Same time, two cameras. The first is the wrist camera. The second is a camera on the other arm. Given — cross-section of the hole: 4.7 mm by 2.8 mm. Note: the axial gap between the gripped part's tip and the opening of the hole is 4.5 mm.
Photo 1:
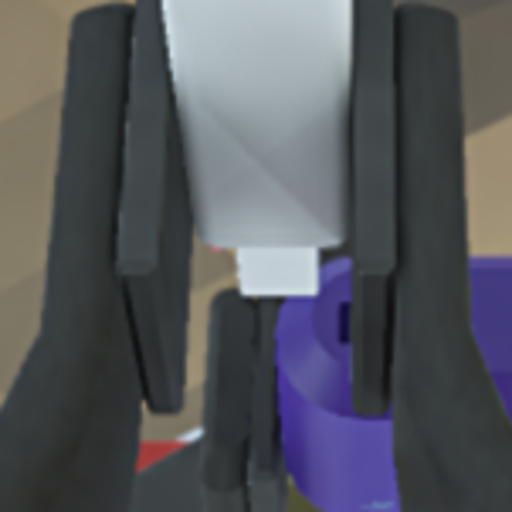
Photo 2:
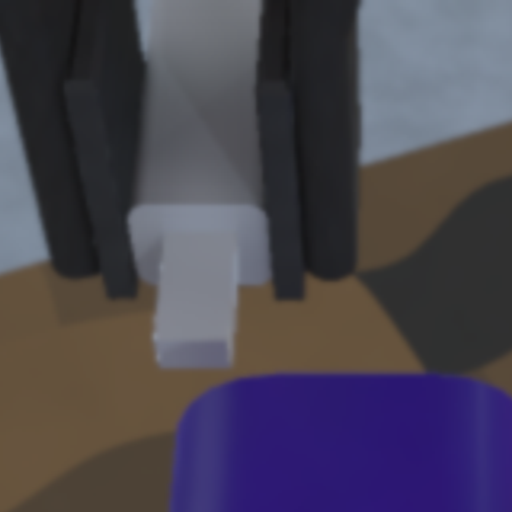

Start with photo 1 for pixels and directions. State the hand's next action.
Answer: Move the gripped part 5.5 mm to the right. Then slide it straight in.
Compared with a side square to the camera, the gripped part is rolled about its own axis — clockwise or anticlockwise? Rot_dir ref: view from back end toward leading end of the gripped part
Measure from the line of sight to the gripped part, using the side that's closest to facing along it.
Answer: Clockwise
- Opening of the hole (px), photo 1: (379,323)
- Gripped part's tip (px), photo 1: (279,277)
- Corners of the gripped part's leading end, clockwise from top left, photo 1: (242,260), (317,260), (317,295), (241,295)
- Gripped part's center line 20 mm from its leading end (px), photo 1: (263,58)
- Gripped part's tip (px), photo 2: (193,354)
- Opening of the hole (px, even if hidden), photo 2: (289,412)
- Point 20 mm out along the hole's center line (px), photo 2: (302,159)
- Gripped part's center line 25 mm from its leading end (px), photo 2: (216,55)
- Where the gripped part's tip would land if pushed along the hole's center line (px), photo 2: (187,415)
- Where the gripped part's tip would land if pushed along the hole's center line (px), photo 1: (282,318)
